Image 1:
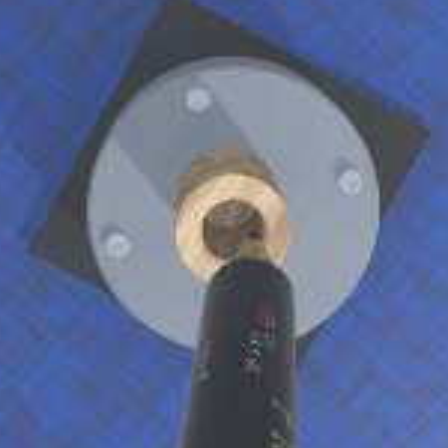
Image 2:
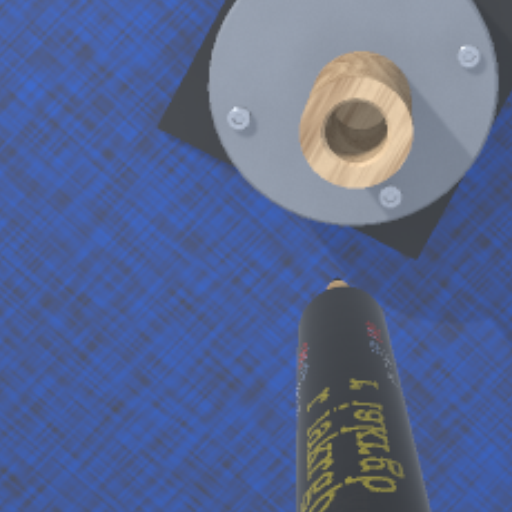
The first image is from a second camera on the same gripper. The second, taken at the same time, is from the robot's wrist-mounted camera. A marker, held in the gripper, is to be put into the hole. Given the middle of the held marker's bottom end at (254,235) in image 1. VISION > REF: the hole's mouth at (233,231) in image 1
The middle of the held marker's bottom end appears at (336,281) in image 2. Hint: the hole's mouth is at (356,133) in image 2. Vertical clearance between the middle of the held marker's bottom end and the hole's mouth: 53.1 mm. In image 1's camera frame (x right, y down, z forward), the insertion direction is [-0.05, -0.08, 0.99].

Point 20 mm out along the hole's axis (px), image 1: (237,256)
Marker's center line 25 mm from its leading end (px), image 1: (250,294)
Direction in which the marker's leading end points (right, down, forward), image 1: [0.05, -0.20, 0.98]
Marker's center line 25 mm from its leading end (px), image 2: (341,326)
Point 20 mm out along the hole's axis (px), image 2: (352,157)
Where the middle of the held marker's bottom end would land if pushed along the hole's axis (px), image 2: (350,190)
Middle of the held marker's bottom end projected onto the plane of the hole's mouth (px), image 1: (239,172)

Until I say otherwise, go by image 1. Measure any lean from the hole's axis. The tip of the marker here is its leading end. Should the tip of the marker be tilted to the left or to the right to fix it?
The tip should be tilted to the left.

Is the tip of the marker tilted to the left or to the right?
The tip is tilted to the right.

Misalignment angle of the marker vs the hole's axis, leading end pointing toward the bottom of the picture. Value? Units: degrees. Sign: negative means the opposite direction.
-7

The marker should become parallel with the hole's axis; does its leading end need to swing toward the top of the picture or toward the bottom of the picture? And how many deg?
Down, 7°

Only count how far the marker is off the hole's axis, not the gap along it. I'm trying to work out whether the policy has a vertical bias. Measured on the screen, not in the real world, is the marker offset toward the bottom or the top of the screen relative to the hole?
Top

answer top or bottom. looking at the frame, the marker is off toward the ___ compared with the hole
top
